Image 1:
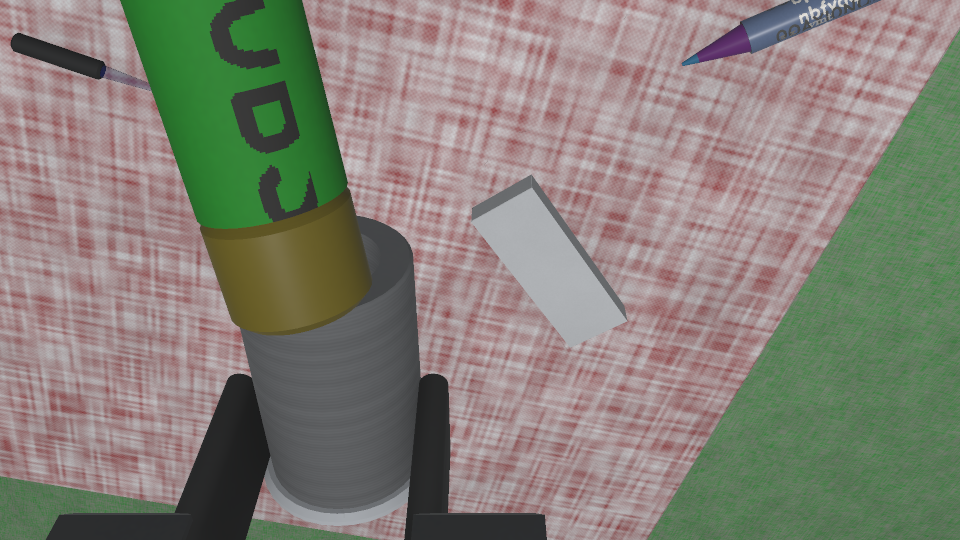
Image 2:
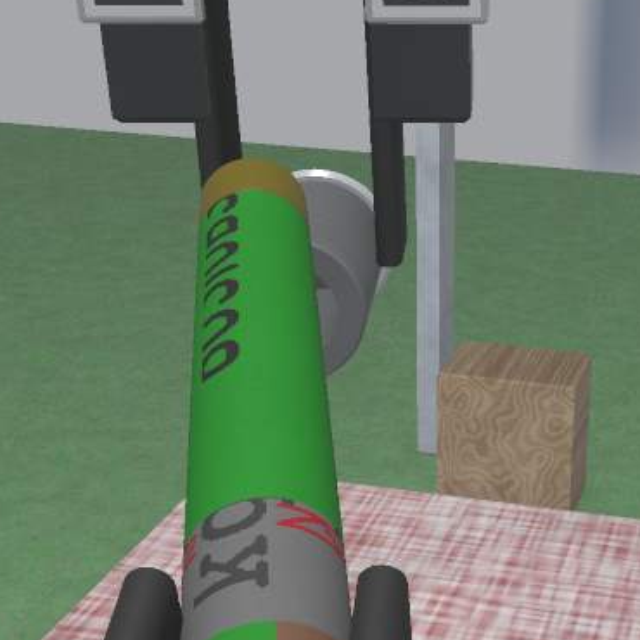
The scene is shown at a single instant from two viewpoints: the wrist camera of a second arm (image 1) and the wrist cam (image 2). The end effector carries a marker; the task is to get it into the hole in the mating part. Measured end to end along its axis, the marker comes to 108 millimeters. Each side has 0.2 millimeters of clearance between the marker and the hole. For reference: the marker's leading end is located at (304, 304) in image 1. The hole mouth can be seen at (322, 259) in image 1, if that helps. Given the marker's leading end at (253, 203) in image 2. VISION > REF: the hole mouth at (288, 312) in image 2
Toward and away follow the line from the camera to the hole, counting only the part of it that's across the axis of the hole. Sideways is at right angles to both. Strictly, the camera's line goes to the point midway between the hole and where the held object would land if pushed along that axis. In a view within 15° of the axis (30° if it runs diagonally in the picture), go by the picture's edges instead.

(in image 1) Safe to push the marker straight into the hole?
No. Swing the marker's rear end 6 degrees to the right and 12 degrees nearer to the camera, pivoting on its leading end. Move the marker 0.25 cm to the right and 1.73 cm further from the camera. Then slide it straight in.

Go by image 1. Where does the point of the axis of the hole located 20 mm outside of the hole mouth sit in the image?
(298, 101)

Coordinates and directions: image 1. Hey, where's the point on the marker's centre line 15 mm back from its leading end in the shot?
(259, 152)

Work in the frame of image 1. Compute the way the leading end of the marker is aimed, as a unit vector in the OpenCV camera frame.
[0.16, 0.89, 0.42]

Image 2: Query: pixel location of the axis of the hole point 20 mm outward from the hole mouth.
(264, 365)

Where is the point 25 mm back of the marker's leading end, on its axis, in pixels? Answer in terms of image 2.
(256, 296)

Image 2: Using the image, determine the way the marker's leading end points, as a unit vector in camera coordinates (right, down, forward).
[-0.20, -0.55, 0.81]

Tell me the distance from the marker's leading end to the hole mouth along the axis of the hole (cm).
0.70 cm

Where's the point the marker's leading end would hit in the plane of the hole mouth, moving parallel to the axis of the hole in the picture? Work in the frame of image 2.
(262, 190)

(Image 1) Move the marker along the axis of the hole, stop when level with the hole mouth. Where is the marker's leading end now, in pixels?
(314, 358)

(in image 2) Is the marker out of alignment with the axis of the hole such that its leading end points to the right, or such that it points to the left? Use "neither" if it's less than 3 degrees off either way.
Left

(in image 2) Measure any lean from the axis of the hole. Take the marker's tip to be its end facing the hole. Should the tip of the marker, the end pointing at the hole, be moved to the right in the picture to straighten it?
Yes

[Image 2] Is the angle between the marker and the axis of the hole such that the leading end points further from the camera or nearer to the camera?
Nearer

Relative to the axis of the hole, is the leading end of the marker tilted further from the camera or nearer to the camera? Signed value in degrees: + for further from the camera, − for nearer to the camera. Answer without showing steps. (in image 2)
-4
